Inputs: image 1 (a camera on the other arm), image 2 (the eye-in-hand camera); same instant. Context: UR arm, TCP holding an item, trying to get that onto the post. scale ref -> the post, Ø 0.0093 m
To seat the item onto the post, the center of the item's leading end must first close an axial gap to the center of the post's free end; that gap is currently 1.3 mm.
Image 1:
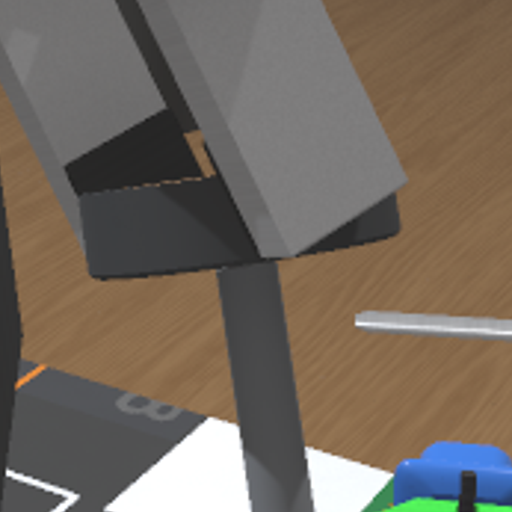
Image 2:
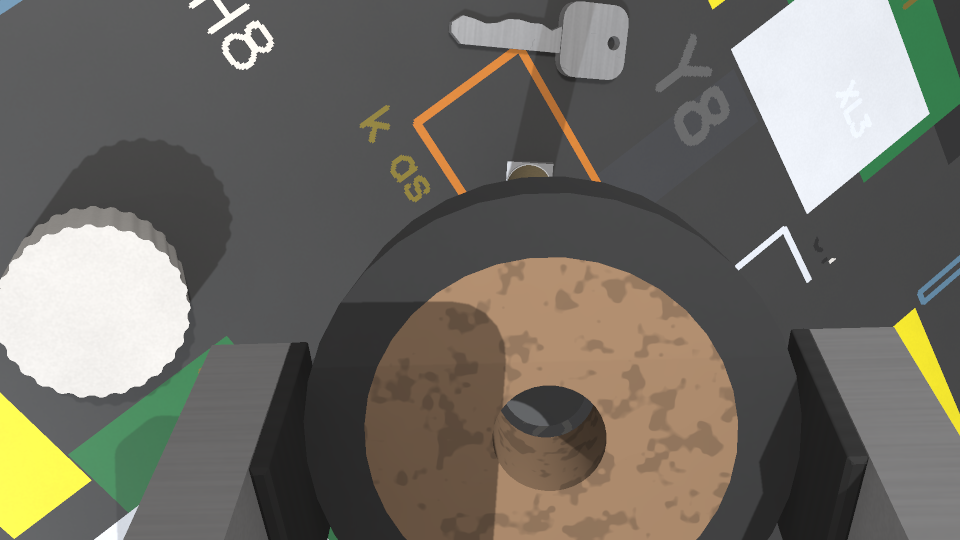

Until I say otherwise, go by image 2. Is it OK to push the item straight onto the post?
Yes. It's lined up and straight, so slide it straight on.
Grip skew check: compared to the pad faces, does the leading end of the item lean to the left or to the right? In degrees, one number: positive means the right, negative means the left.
0
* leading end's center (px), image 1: x=245, y=256
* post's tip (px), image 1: x=246, y=265
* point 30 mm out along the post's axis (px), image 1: x=216, y=66
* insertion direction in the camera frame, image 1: [0.14, 0.98, -0.14]
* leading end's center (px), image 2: x=545, y=391
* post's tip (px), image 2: x=544, y=387
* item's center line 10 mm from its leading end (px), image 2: x=548, y=428
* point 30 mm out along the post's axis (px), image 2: x=555, y=525
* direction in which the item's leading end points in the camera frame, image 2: [0.05, -0.24, 0.97]
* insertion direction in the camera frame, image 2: [0.04, -0.24, 0.97]
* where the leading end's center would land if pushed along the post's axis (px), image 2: x=545, y=386
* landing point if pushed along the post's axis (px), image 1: x=246, y=265
